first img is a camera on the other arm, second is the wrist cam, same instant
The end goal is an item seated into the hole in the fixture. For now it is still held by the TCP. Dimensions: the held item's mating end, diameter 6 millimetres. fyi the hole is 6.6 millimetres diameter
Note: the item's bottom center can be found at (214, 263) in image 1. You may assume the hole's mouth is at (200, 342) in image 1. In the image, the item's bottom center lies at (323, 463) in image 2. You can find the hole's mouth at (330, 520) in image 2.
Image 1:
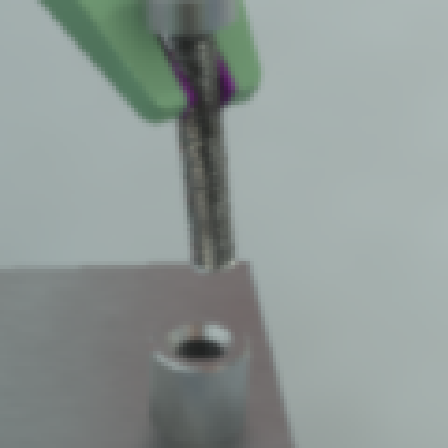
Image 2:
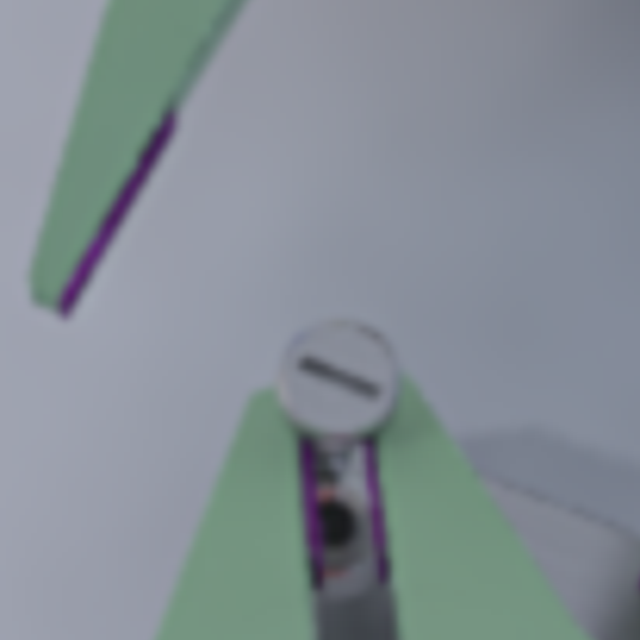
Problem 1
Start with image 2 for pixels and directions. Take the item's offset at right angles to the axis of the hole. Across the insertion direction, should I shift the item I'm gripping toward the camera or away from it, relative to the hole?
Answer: I should shift it toward the camera.

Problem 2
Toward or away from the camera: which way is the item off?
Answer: Away from the camera

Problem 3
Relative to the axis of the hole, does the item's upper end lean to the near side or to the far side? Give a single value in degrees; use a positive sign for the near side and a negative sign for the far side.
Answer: 5

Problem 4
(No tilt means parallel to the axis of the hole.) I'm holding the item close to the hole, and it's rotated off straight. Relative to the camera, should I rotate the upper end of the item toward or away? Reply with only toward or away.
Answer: away

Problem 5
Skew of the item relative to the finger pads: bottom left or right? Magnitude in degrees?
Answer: left, 5°

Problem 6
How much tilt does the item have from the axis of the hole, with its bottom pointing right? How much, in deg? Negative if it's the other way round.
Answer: -4

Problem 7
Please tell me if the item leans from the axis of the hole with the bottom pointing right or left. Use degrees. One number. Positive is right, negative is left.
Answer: -4
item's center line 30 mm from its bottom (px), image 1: (192, 42)
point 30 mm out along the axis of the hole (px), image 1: (204, 141)
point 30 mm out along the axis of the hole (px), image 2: (317, 447)
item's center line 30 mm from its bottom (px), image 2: (335, 398)
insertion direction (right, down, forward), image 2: [0.01, 0.21, 0.98]
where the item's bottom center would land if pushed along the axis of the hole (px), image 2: (329, 496)
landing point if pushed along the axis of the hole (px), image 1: (211, 352)
